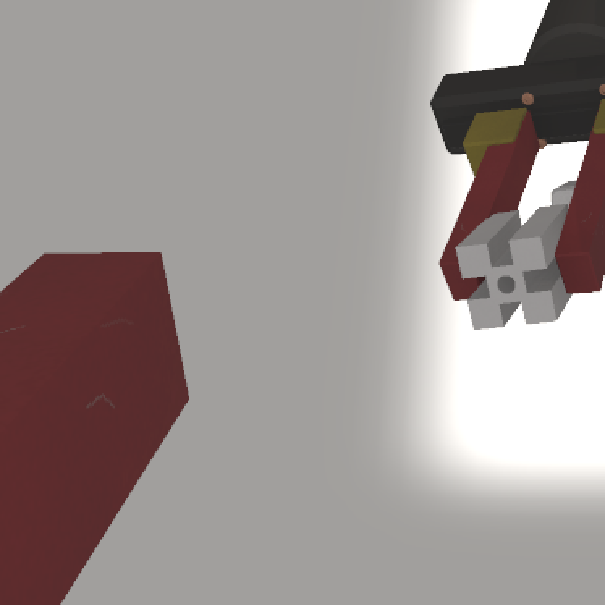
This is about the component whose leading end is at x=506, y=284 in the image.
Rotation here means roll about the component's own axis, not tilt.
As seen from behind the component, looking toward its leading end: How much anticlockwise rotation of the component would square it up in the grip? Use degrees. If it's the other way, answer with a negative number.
2.0
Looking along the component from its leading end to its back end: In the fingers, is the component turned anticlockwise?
Yes
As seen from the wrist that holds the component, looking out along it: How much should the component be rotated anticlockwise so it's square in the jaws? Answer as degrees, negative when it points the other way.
2.0
